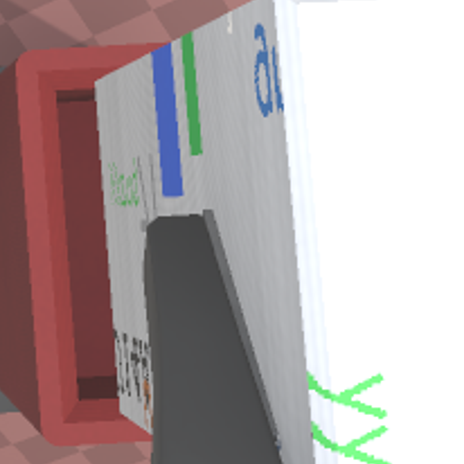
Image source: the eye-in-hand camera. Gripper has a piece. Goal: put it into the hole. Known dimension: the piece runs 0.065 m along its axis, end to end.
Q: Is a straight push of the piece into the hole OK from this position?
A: Yes. It's lined up and straight, so guide it straight in.
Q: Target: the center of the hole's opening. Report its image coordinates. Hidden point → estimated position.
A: (149, 239)
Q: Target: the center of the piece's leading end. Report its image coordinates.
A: (183, 240)
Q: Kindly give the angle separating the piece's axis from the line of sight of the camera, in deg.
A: 11 deg
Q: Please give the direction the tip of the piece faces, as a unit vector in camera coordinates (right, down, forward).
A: [-0.01, 0.12, 0.99]
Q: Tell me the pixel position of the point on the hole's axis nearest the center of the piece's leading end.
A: (190, 242)
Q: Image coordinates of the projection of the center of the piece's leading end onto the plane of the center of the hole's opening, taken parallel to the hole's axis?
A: (143, 236)
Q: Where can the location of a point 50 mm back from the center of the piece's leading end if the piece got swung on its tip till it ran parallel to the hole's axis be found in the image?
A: (349, 253)
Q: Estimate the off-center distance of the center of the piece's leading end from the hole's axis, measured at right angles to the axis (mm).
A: 1 mm
